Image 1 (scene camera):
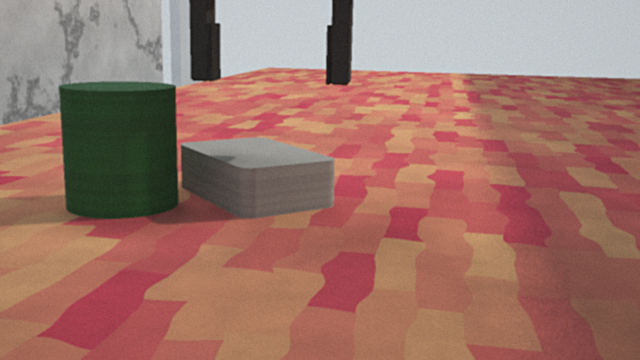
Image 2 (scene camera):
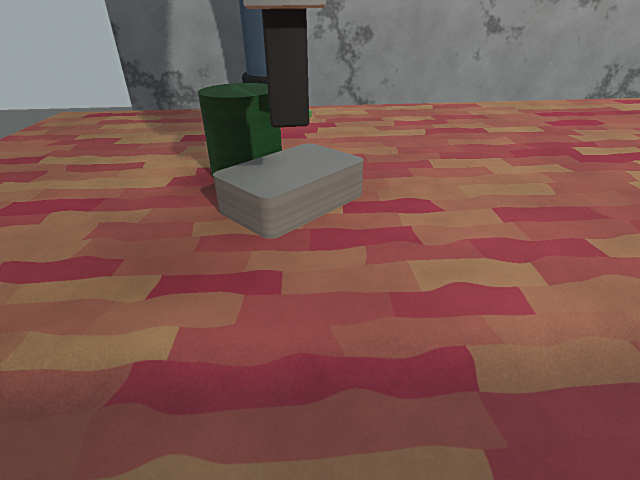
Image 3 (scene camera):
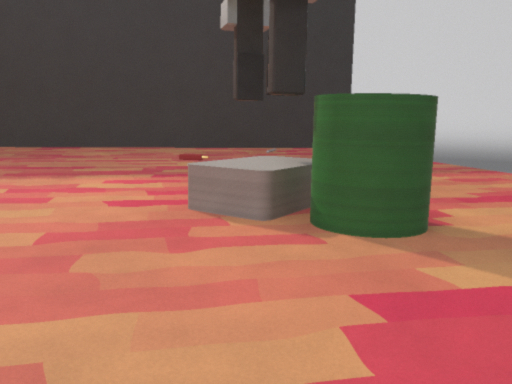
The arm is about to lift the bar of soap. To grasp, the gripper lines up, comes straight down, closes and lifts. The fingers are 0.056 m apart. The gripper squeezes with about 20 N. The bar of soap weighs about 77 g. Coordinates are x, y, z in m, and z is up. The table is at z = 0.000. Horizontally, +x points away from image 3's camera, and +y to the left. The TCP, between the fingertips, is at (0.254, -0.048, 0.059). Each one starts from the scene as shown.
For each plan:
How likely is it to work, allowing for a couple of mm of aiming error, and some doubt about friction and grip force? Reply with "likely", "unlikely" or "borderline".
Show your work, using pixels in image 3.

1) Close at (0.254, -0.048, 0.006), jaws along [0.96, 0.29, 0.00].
Open fingertips: (249, 183) and (278, 198)
Their height above the table: 0.006 m
Way in: a finger hits the bar of soap at (265, 166).
Answer: unlikely

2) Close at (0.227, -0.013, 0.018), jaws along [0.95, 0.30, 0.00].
Open fingertips: (186, 168) and (205, 181)
Their height above the table: 0.018 m
Way in: clear.
The fingers overlap it by 0.005 m from their tips.
They only catch its edge, so the first finger pushes it aside.
Answer: unlikely
